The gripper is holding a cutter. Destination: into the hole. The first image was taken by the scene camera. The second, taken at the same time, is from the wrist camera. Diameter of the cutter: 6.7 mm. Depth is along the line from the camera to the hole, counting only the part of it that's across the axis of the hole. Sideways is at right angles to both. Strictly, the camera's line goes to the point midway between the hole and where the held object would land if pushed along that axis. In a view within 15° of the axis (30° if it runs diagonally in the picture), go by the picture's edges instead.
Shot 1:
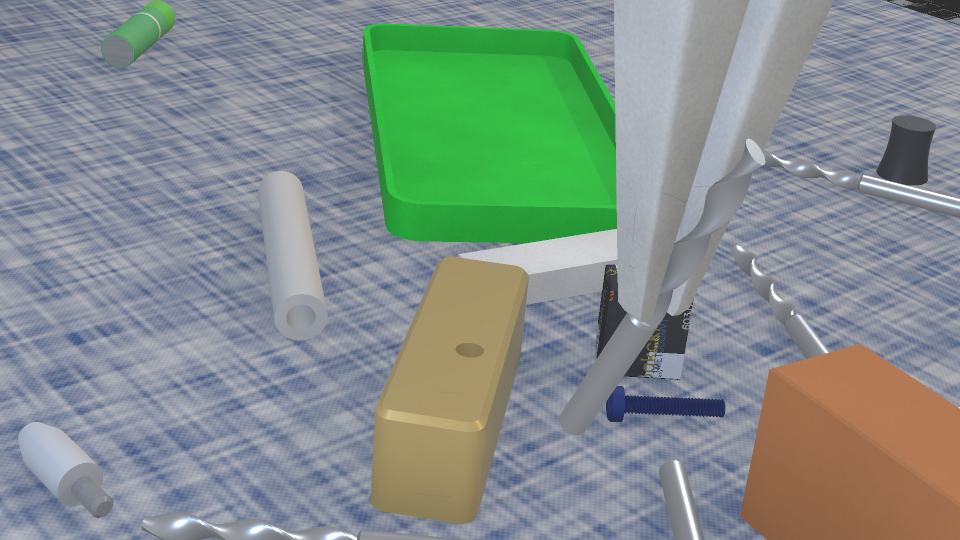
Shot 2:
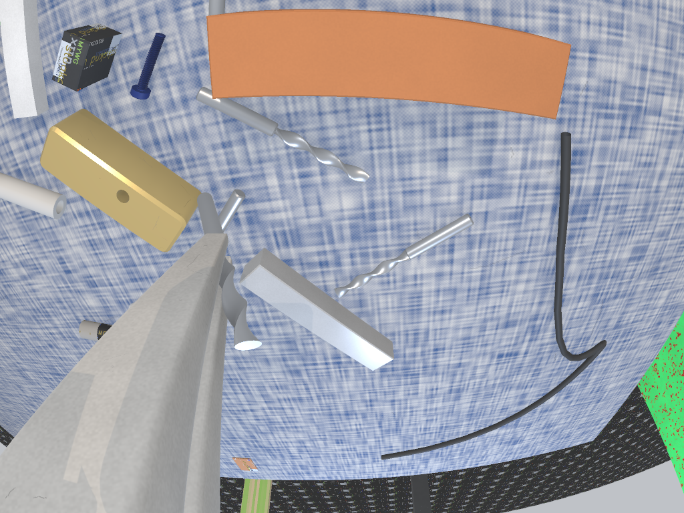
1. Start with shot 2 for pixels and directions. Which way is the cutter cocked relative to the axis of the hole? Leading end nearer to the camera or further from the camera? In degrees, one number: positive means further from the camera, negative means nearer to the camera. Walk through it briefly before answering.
Leading end at (204, 199)
50 mm back along its center line: (222, 263)
If it were straight, that would be at (159, 277)
The difference has a component of 39.3 px nearer to the camera
At about 2.32 px/mm, that's 39.3 / 2.32 = 16.9 mm
Its back end leans asin(16.9 / 50) = 20° that way, so its leading end points further from the camera
So: +20
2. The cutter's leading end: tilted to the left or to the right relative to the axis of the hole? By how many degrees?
14° left
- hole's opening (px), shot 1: (469, 350)
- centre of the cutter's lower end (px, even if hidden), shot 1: (571, 424)
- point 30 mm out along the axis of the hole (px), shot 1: (479, 240)
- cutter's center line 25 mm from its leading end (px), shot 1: (617, 356)
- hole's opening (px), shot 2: (122, 196)
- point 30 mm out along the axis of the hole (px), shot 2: (90, 233)
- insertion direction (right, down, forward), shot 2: [0.01, -0.61, 0.79]
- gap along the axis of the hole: 4.5 mm
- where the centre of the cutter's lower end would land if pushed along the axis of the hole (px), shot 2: (207, 194)
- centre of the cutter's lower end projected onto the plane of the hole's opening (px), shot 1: (569, 441)
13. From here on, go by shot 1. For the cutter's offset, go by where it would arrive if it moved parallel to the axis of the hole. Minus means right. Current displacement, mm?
-25.4 mm
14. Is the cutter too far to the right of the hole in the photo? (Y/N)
Y
